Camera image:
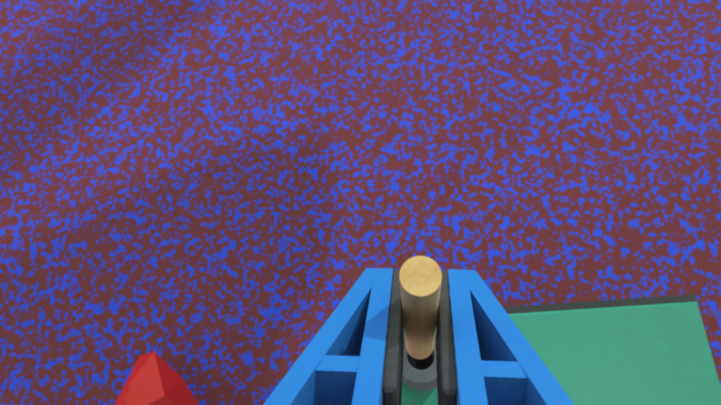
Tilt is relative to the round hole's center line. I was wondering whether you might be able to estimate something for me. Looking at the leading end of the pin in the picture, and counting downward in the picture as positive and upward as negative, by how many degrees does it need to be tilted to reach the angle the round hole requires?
-1.8°
